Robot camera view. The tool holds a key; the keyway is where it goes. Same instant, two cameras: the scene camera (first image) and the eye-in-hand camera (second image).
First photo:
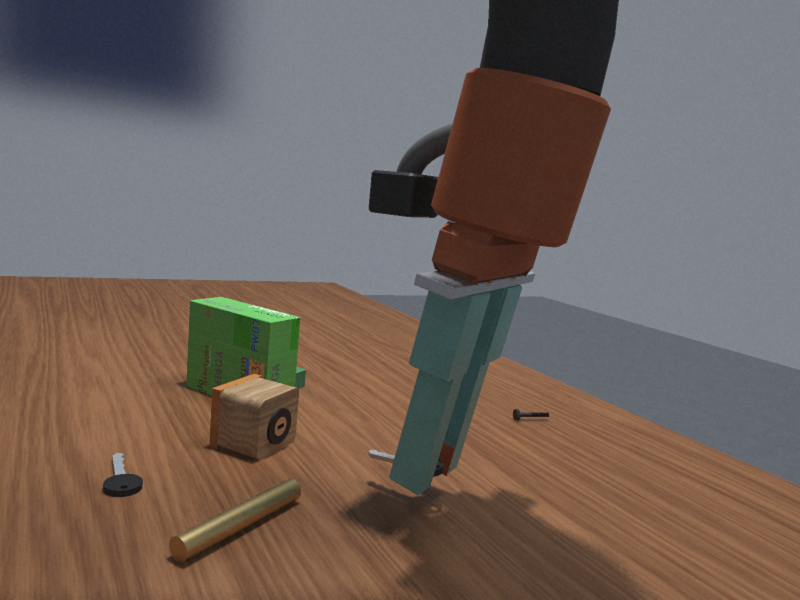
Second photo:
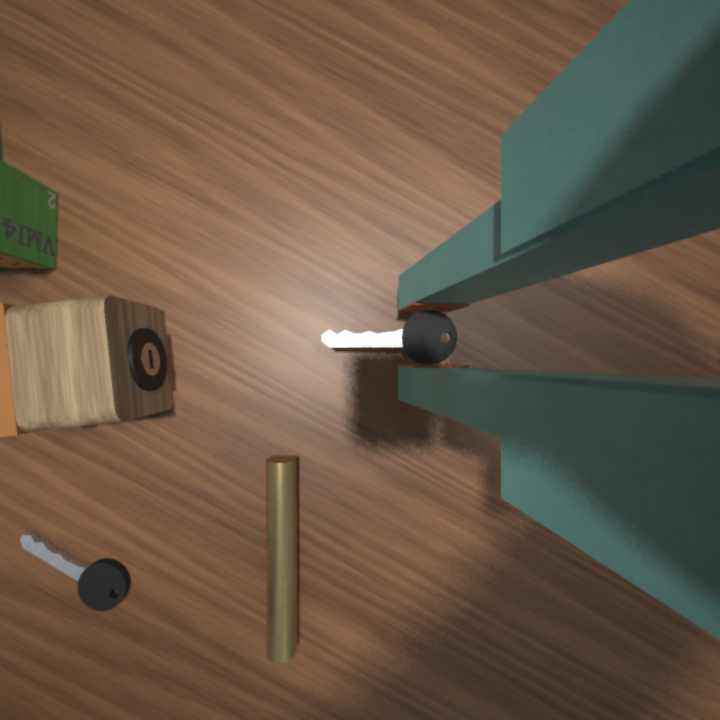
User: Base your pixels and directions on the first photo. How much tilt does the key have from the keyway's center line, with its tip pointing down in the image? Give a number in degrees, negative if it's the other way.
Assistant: 2
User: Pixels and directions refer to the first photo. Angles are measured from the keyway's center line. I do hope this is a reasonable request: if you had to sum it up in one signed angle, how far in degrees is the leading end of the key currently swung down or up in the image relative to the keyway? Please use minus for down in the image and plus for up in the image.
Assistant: -2°
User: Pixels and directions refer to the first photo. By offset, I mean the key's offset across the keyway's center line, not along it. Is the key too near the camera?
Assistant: No
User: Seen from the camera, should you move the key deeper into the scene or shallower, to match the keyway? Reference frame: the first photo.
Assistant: Shallower
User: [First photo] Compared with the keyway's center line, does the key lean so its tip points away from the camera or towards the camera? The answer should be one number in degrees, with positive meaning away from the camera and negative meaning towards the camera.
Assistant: 8
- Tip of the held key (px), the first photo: [369, 452]
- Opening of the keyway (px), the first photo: [280, 426]
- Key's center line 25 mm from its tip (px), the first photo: [403, 461]
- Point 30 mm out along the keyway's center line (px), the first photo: [318, 437]
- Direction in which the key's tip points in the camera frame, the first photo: [-0.85, -0.08, 0.52]
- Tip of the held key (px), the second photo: [322, 338]
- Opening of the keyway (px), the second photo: [151, 359]
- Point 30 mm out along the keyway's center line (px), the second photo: [227, 350]
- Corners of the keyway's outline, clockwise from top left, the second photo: [147, 349], [152, 350], [154, 368], [150, 368]
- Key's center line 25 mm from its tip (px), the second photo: [386, 337]
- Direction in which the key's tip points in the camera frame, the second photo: [-0.99, 0.00, 0.10]
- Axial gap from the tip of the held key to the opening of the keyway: 67.7 mm
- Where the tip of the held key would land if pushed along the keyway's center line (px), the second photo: [150, 357]
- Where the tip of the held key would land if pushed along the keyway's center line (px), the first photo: [281, 425]
